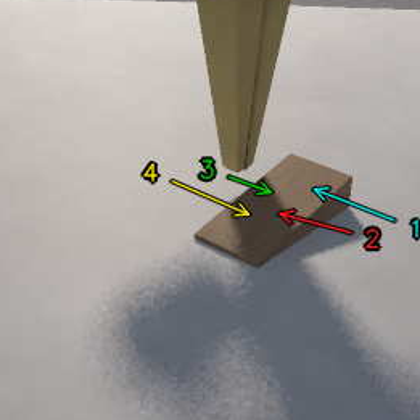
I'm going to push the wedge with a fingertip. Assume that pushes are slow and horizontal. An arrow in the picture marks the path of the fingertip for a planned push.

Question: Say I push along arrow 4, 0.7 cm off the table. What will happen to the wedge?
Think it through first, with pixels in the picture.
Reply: The push goes from [171, 181] to [248, 214].
In the picture, it goes mostly right.
The center of mass is at [286, 204].
The push's line passes below the center of mass.
Pushing right, below the center of mass, turns it counterclockwise.
Answer: It slides, and turns counterclockwise by about 20° (seen from above).
